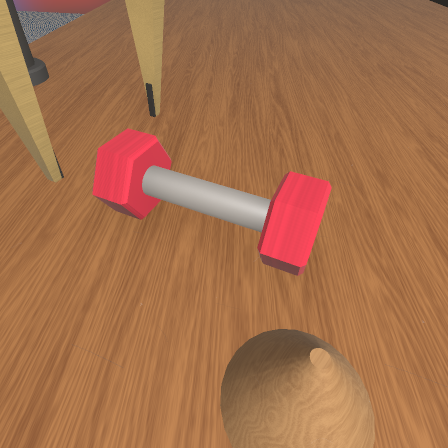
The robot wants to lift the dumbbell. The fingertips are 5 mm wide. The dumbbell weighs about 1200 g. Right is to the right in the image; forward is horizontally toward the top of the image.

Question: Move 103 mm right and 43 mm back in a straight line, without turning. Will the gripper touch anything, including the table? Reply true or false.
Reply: false
